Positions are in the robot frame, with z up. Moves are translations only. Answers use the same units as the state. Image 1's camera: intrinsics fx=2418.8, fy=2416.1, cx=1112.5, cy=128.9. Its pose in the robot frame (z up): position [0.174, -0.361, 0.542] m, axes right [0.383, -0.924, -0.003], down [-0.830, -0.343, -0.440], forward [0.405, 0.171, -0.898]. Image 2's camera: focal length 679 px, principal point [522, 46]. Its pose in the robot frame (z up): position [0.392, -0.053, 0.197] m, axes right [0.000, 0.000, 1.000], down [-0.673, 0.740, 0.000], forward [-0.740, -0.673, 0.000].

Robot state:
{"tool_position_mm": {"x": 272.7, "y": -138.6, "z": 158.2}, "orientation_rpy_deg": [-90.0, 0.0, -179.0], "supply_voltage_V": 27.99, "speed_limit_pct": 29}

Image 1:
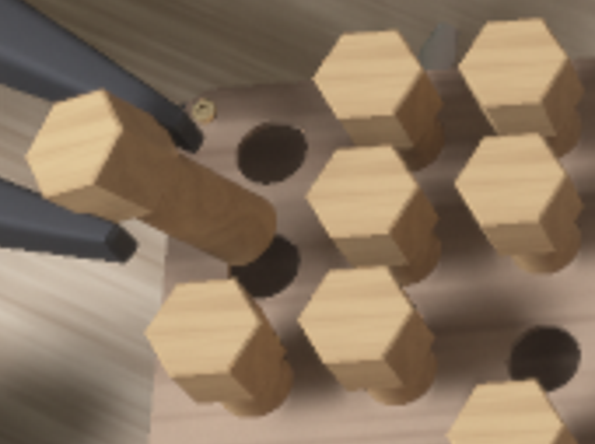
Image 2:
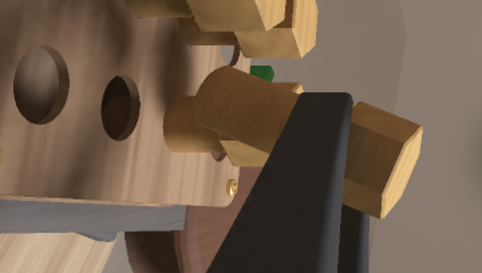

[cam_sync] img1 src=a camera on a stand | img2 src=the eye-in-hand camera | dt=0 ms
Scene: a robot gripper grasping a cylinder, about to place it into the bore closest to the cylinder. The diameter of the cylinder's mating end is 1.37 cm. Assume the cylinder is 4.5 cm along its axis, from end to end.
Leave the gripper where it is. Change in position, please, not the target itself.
{"x": 0.0, "y": 0.0, "z": 0.0}
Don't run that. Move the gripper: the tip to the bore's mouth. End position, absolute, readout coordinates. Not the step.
{"x": 272.4, "y": -135.2, "z": 140.2}
